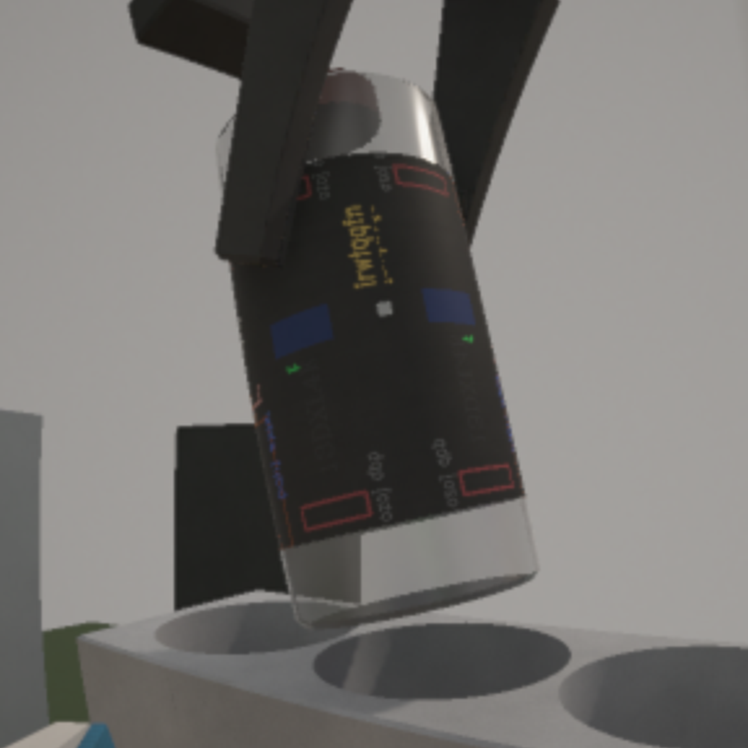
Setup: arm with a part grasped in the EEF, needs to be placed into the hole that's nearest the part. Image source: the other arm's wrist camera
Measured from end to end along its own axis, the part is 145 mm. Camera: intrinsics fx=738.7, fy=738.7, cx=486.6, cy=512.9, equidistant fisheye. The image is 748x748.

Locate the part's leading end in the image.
(419, 600)
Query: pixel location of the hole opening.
(441, 655)
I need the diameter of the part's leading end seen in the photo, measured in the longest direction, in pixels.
233 px
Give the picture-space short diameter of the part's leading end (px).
22 px
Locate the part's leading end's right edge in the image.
(533, 575)
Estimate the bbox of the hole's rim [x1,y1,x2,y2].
[313, 622, 571, 700]
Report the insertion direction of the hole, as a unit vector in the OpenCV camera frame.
[0.03, 0.99, 0.11]
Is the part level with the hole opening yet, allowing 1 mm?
No
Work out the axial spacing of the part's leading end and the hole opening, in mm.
15.2 mm
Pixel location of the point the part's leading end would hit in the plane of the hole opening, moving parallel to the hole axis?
(422, 657)
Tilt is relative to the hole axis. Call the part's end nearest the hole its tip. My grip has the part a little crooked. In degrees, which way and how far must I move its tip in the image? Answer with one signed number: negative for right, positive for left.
10°
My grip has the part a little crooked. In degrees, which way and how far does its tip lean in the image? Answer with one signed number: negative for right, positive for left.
-10°
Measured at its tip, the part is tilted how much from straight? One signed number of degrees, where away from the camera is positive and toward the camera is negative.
-7°
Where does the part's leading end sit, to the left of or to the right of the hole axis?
Left
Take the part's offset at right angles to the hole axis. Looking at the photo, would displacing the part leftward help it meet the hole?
No
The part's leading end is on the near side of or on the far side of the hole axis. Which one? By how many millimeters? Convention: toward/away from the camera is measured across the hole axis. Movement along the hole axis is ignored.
Hard to tell from this view: somewhere between 3.0 mm to the near side and 7.0 mm to the far side. I'd look again from closer, or from another side.
